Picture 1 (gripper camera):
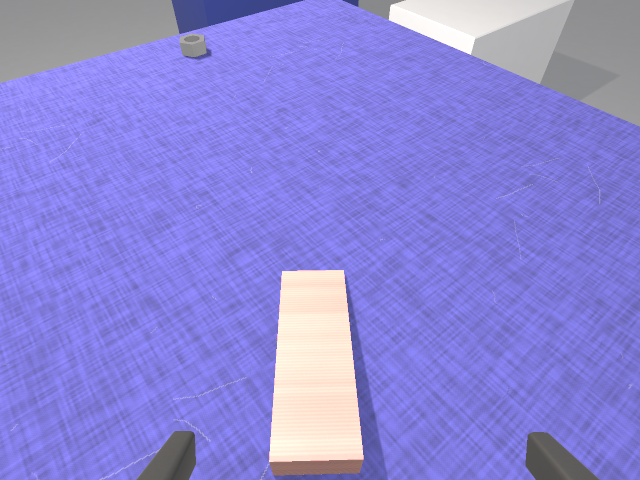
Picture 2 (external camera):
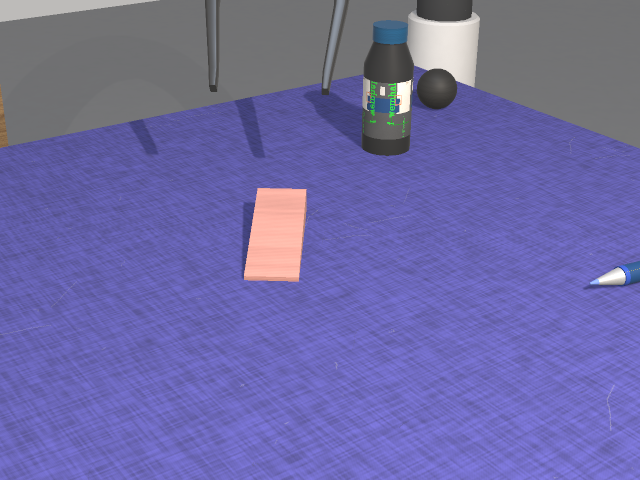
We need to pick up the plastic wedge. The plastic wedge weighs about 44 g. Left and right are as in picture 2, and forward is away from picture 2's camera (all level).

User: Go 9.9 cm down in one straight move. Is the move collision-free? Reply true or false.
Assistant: false
